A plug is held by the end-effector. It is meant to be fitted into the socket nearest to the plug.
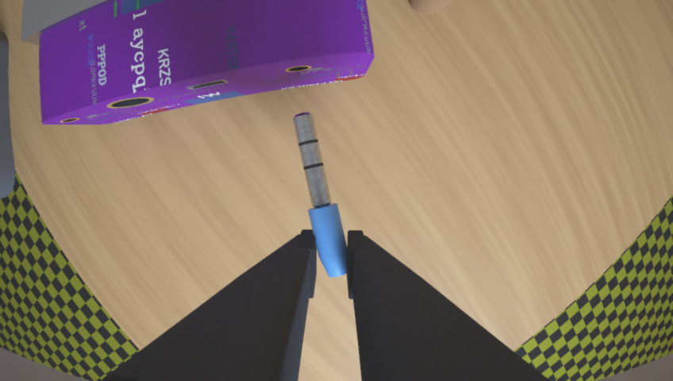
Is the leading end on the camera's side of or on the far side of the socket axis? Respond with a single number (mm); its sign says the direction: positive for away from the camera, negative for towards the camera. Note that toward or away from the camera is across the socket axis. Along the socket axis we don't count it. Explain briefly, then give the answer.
Leading end at [302, 114], socket at [298, 68]
Gap along the axis ≈ 15.7 mm
Pushed straight in, it lands at [296, 66]
Its miss has a component of 2.7 px towards the camera
Scale that way ≈ 0.6 px/mm
Offset = 2.7 / 0.6 = 4.5 mm
Answer: -4.5

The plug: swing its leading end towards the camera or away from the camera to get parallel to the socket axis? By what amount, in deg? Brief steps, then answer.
Leading end at [302, 114]
50 mm back along its center line: [336, 266]
If it were straight, that would be at [322, 264]
The difference has a component of 5.9 px towards the camera
At about 1.07 px/mm, that's 5.9 / 1.07 = 5.5 mm
Its rear end leans asin(5.5 / 50) = 6° that way, so its leading end points away from the camera
Answer: Towards, 6°

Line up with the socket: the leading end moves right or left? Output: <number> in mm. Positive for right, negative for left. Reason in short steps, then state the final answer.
Leading end at [302, 114], socket at [298, 68]
Gap along the axis ≈ 15.7 mm
Pushed straight in, it lands at [296, 66]
Its miss has a component of 2.0 px left
Scale that way ≈ 3.08 px/mm
Offset = 2.0 / 3.08 = 0.6 mm
Answer: 0.6

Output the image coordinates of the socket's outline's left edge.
[288, 70]

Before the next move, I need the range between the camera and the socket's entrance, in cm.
12.0 cm

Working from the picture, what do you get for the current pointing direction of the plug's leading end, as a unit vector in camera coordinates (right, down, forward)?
[-0.22, -0.97, -0.05]

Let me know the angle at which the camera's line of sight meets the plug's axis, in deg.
80°

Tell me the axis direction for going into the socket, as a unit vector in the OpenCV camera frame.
[-0.12, -0.98, -0.16]

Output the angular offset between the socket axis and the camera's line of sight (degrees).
79°
